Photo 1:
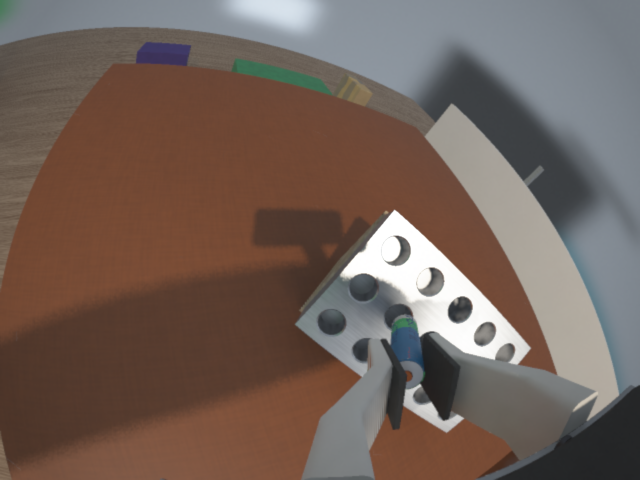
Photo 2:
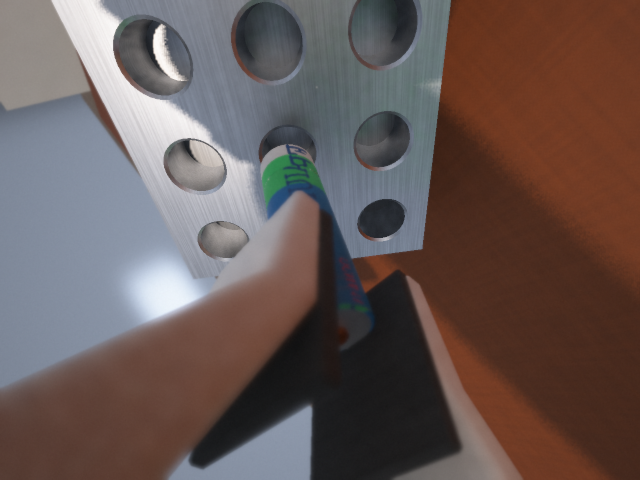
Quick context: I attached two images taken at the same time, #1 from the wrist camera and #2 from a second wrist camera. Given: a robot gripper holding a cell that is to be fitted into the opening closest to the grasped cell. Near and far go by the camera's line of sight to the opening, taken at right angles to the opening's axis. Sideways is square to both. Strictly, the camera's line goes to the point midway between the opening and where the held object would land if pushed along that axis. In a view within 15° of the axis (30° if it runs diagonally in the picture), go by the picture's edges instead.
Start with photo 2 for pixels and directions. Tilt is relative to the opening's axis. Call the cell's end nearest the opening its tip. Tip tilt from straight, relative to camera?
6° toward the camera.
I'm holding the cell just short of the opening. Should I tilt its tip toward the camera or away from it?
Away from the camera.
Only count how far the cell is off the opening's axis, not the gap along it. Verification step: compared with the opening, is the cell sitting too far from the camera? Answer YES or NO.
NO
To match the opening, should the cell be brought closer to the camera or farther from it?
Farther
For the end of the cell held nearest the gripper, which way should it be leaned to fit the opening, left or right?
left
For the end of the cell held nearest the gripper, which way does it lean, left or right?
right
